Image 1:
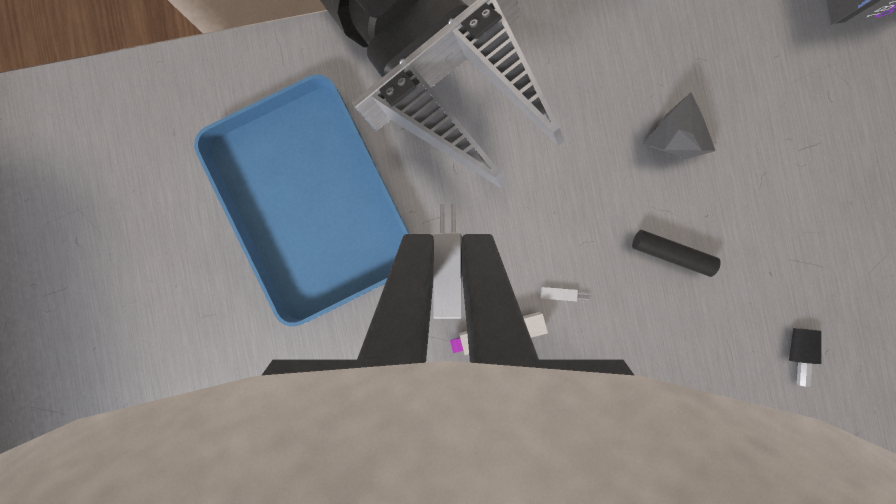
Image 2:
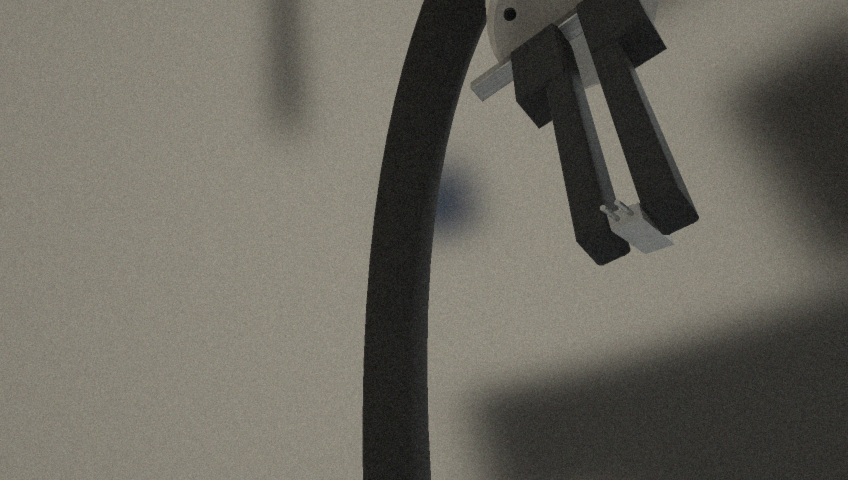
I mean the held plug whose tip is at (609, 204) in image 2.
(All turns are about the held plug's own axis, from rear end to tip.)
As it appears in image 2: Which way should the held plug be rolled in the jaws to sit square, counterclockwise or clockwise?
Counterclockwise

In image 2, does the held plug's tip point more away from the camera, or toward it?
Toward
